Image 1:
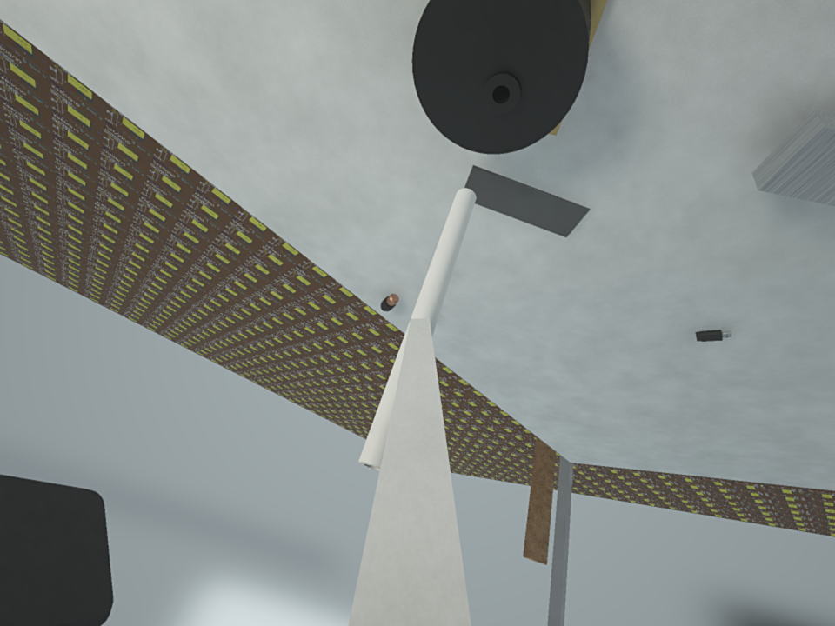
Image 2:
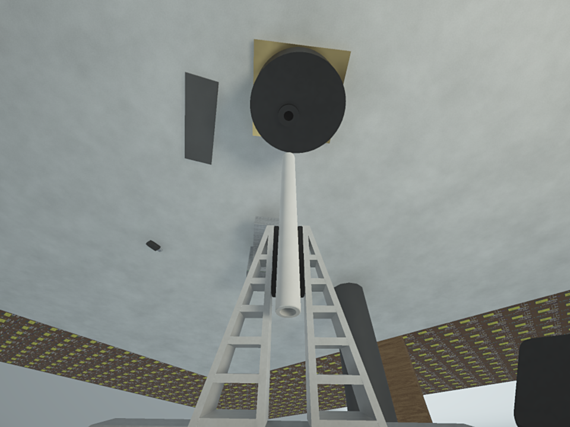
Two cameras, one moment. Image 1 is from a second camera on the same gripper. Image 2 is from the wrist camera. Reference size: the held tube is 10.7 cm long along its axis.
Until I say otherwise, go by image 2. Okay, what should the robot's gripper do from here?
It's lined up and straight, so slide it straight in.
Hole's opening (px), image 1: [501, 94]
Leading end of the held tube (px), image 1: [466, 196]
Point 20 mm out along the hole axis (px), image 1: [494, 113]
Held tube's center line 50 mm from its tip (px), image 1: [433, 291]
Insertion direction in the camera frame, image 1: [0.29, -0.81, 0.51]
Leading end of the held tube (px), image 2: [288, 158]
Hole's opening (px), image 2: [288, 116]
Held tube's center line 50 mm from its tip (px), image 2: [288, 203]
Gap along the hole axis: 86.5 mm
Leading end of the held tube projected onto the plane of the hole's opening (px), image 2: [288, 115]
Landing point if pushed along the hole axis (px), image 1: [500, 94]
